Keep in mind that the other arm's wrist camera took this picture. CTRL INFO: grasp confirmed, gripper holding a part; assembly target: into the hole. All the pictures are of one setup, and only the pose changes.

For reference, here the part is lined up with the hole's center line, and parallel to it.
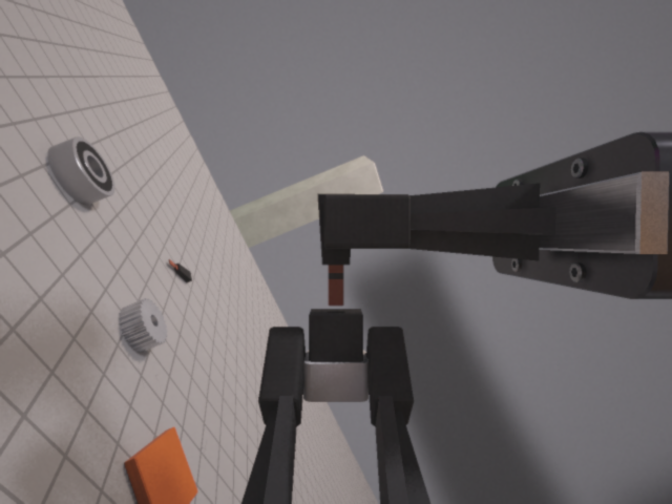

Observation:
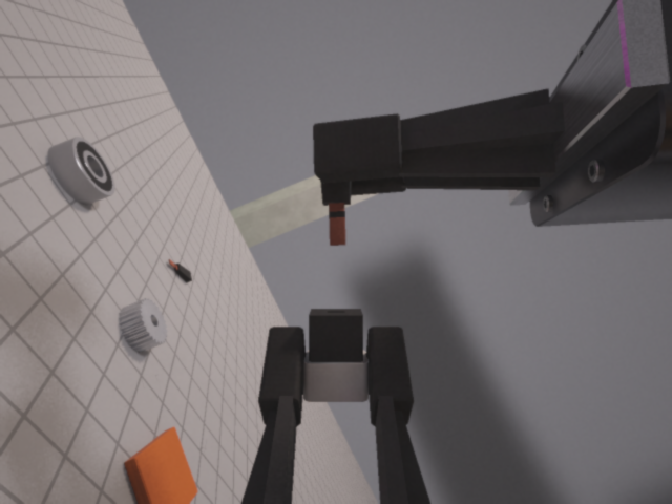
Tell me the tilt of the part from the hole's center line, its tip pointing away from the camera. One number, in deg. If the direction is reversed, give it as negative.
-7.5
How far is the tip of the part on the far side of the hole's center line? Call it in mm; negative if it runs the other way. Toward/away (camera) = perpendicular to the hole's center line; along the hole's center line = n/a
-3
